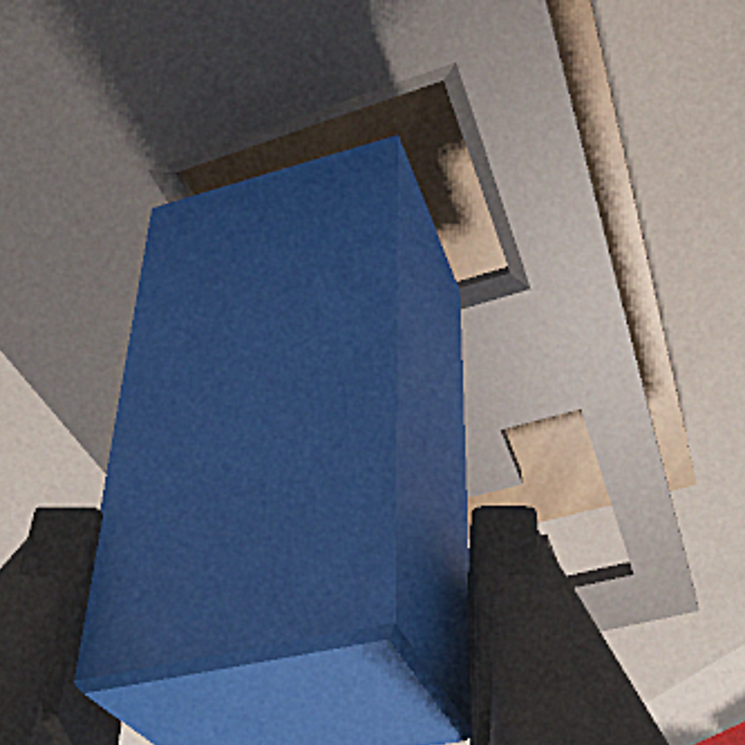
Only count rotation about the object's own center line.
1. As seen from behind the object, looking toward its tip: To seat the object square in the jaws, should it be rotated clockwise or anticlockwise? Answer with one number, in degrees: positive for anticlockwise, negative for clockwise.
-19
